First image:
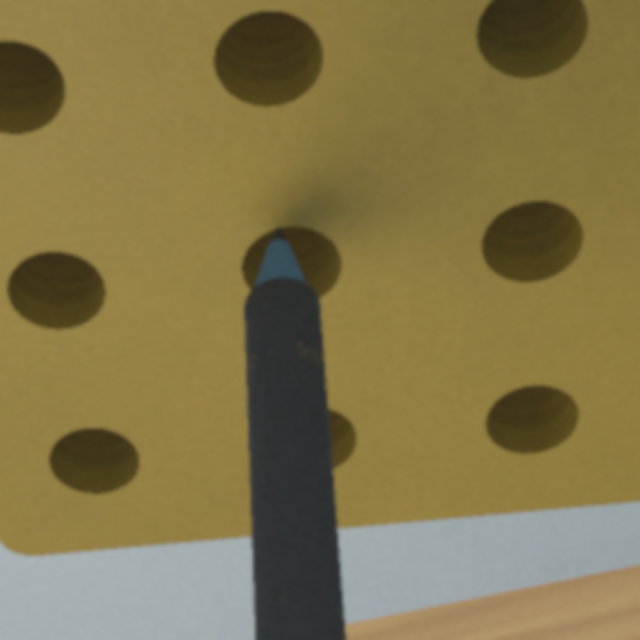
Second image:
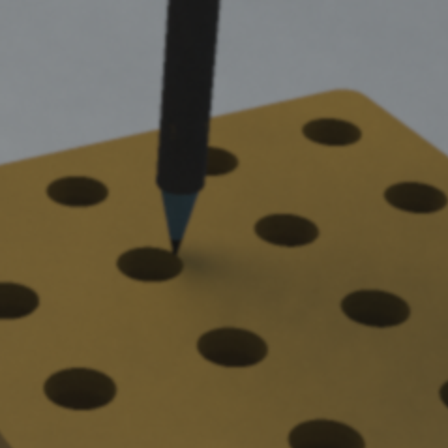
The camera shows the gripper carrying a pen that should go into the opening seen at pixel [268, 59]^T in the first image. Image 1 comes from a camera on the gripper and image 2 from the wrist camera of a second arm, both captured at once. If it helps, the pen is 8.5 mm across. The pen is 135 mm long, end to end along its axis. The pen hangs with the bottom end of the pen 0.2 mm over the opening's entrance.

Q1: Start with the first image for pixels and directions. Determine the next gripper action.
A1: Move the pen 22.3 mm toward the viewer. Then slide it straight in.
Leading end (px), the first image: [277, 230]
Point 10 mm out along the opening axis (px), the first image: [271, 111]
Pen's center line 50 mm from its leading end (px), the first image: [294, 539]
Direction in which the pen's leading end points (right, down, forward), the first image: [0.00, -0.72, 0.69]
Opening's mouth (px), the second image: [286, 230]
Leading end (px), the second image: [175, 253]
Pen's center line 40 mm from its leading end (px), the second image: [190, 44]
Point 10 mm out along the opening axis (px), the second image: [292, 181]
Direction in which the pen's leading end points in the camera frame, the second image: [0.00, 0.80, 0.60]
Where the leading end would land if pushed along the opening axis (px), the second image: [174, 254]
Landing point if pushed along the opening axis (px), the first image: [277, 229]
